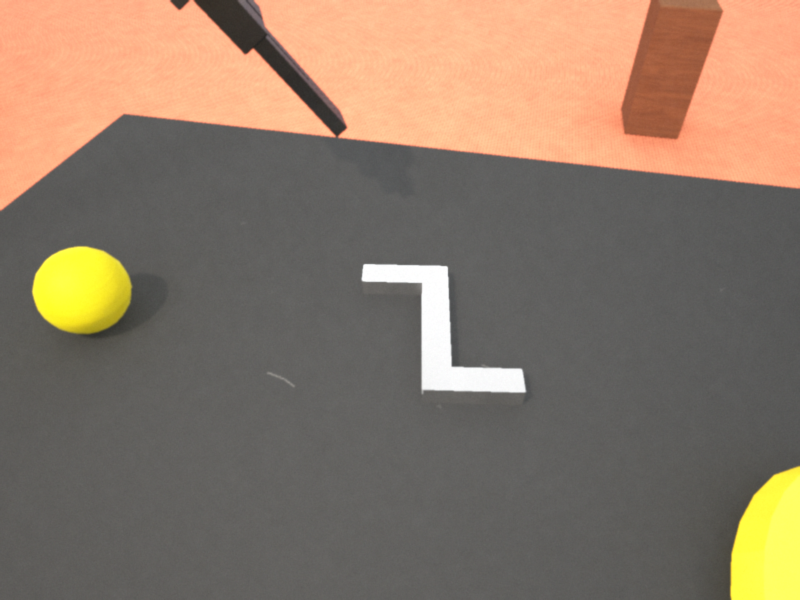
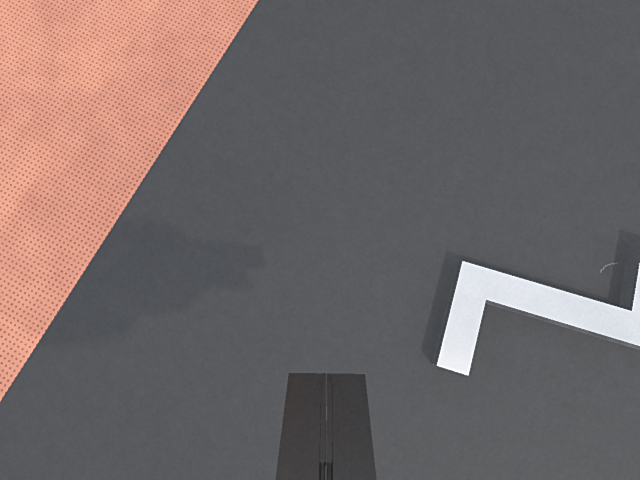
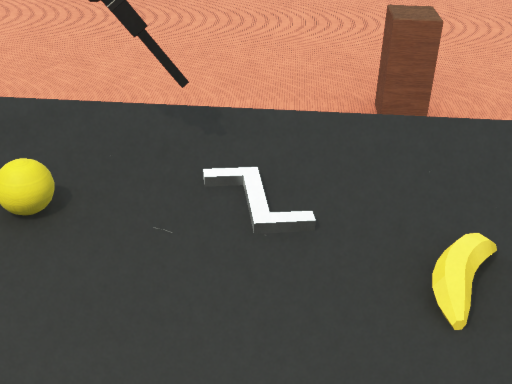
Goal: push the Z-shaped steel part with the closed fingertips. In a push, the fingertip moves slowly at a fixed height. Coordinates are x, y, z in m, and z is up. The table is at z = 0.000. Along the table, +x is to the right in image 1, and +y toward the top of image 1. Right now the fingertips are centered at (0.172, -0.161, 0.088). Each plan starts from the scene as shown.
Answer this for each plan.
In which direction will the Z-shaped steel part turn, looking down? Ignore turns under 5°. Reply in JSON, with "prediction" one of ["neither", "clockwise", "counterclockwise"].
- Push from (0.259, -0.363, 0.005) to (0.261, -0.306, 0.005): {"prediction": "counterclockwise"}
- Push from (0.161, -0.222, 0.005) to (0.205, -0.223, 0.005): {"prediction": "clockwise"}
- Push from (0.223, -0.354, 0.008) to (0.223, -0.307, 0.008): {"prediction": "neither"}
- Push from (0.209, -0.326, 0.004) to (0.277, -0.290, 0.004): {"prediction": "counterclockwise"}
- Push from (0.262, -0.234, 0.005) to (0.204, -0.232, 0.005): {"prediction": "counterclockwise"}
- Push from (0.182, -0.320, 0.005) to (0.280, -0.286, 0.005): {"prediction": "counterclockwise"}
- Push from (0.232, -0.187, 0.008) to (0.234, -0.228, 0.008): {"prediction": "neither"}
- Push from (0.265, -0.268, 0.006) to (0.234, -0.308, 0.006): {"prediction": "clockwise"}
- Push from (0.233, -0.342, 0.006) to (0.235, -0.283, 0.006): {"prediction": "neither"}
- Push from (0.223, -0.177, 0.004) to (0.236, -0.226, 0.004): {"prediction": "neither"}
